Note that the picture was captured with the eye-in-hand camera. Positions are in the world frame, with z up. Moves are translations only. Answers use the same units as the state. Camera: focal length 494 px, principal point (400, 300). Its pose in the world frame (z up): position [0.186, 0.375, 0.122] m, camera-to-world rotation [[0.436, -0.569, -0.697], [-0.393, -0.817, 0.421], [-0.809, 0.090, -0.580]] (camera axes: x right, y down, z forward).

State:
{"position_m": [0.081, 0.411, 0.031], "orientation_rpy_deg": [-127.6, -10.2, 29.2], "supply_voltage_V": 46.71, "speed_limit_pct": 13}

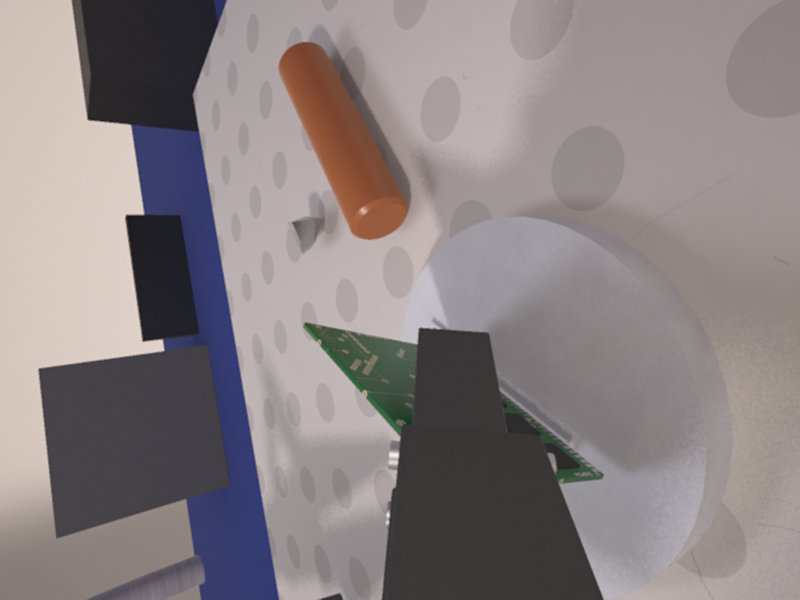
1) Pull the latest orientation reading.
[-127.6, -10.2, 29.2]
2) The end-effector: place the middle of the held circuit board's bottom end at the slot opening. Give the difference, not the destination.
[-0.006, 0.013, -0.003]
